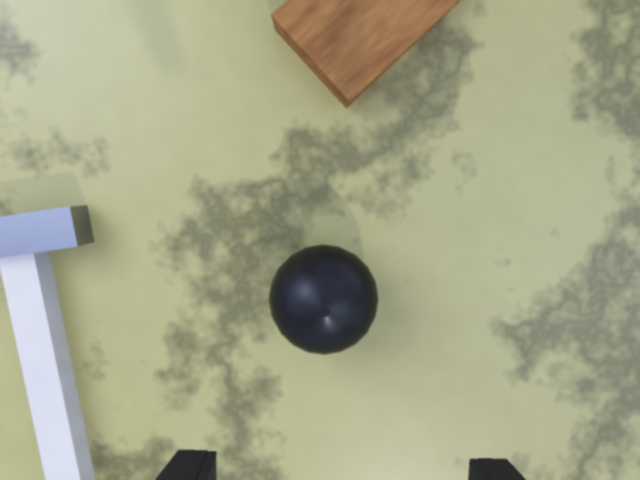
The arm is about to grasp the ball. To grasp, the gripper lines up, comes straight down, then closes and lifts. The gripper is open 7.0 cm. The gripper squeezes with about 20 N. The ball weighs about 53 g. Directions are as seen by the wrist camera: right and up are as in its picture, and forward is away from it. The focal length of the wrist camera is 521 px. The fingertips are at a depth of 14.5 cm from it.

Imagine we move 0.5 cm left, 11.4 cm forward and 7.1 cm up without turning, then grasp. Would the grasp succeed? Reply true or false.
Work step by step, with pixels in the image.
Open fingertips: (251, 223) and (392, 227)
Their height above the table: 3.1 cm
Way in: clear.
Between the pads: nothing. They close 0.5 cm to the side of it.
Answer: false

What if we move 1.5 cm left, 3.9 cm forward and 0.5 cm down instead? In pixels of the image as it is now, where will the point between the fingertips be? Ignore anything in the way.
(295, 436)

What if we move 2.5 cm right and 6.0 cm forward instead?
(398, 402)
